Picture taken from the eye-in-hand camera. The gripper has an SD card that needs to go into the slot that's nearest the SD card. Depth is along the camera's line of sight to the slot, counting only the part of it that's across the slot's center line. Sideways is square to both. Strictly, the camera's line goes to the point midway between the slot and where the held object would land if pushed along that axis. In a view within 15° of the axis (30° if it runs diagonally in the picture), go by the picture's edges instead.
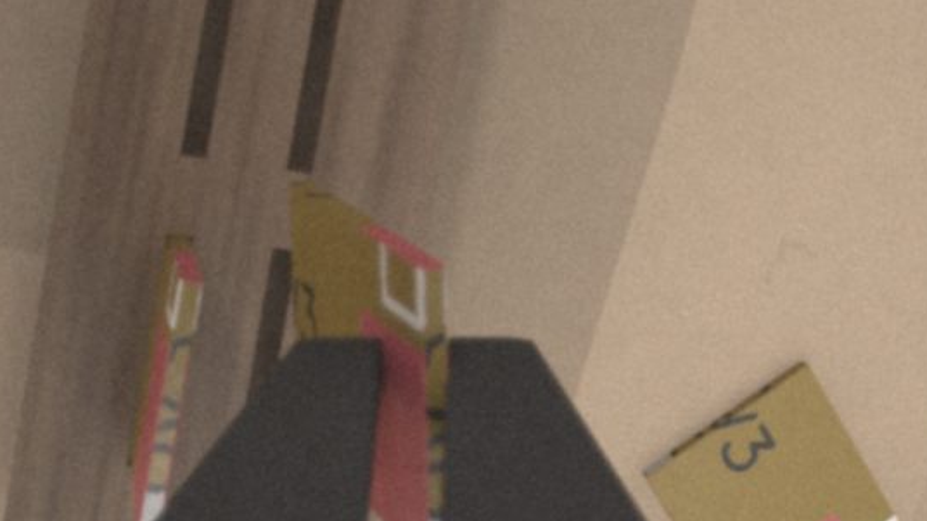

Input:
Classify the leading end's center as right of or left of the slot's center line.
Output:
Right

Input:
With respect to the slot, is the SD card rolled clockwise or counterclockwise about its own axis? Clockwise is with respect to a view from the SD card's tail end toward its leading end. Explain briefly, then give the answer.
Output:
Across its leading end, its midline runs from (293, 308) to (314, 305)
Matched to the slot, that would run from (293, 305) to (314, 307)
So it's rolled about 13° counterclockwise
Final answer: Counterclockwise

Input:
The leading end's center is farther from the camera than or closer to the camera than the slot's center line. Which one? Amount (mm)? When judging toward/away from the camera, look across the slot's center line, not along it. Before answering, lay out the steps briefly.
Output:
Leading end at (303, 306), slot at (265, 364)
Gap along the axis ≈ 18.6 mm
Pushed straight in, it lands at (280, 263)
Its miss has a component of 84.0 px closer to the camera
Scale that way ≈ 9.24 px/mm
Offset = 84.0 / 9.24 = 9.1 mm
Final answer: Closer, 9.1 mm

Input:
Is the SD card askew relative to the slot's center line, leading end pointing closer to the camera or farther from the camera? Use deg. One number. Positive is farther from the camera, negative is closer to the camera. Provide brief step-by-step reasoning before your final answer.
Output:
Leading end at (303, 306)
30 mm back along its center line: (427, 411)
If it were straight, that would be at (355, 401)
The difference has a component of 42.8 px farther from the camera
At about 12.37 px/mm, that's 42.8 / 12.37 = 3.5 mm
Its tail end leans asin(3.5 / 30) = 7° that way, so its leading end points closer to the camera
Final answer: -7
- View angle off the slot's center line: 17 deg
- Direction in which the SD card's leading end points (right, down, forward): [-0.43, -0.15, 0.89]
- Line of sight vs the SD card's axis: 25 deg
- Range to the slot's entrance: 17.8 cm
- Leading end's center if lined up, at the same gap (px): (286, 418)
